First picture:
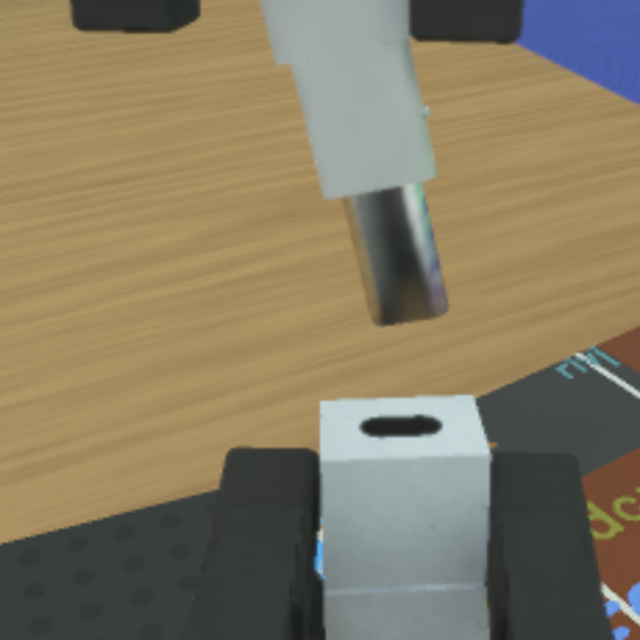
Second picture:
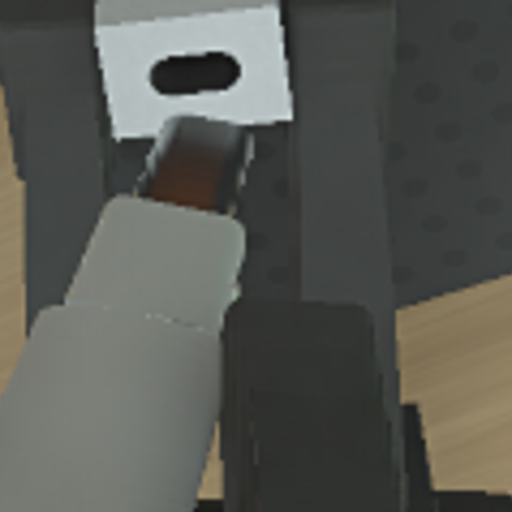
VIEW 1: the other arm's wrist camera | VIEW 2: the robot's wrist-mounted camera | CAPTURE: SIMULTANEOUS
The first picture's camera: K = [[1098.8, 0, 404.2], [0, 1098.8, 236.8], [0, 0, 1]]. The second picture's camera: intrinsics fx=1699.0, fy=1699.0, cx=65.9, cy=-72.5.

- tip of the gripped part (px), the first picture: (410, 316)
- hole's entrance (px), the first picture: (401, 426)
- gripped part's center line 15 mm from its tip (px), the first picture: (375, 161)
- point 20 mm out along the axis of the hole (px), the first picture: (401, 227)
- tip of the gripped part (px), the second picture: (208, 136)
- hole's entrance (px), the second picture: (194, 74)
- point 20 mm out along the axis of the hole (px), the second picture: (200, 222)
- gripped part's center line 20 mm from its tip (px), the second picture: (152, 289)
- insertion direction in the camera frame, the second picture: [0.04, -0.48, 0.88]
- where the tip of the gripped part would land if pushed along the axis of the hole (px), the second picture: (204, 60)
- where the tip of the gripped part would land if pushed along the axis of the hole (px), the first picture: (410, 419)
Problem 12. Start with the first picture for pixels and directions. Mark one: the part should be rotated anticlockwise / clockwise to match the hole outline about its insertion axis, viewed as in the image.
anticlockwise
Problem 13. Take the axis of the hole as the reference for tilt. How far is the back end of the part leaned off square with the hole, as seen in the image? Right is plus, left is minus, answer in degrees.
-12.5°
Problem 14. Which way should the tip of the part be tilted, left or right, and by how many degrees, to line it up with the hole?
Left, 12.5 degrees
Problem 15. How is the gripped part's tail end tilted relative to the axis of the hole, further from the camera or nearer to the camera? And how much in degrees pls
further, 3.7°
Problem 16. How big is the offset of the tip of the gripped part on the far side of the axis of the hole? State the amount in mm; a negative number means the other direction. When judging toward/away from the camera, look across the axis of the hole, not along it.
1
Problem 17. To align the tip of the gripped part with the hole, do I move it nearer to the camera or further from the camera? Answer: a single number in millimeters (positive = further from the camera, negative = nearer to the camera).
-1
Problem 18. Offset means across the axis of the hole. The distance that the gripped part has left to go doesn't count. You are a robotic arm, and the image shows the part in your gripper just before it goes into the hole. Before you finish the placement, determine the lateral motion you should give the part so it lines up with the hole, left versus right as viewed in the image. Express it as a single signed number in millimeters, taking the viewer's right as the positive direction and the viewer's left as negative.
-1 mm
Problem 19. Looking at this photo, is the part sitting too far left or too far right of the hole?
It's sitting too far right.
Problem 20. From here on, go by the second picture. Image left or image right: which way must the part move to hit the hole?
Image left
